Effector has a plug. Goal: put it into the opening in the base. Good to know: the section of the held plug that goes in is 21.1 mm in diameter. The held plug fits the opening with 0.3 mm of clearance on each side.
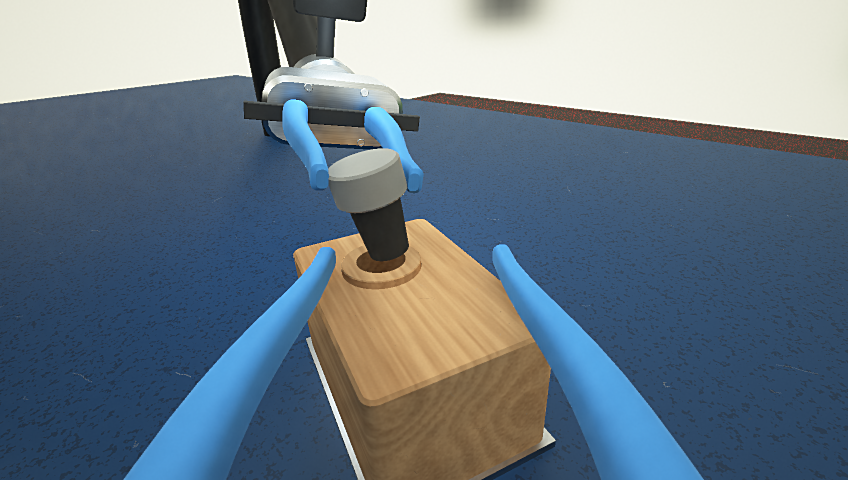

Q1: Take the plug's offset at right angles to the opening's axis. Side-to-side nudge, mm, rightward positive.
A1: -4 mm
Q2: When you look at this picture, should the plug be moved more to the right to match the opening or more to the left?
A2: left
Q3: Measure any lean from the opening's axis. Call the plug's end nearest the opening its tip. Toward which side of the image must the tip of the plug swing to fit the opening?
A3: Left
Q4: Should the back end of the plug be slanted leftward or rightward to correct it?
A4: It should be slanted rightward.
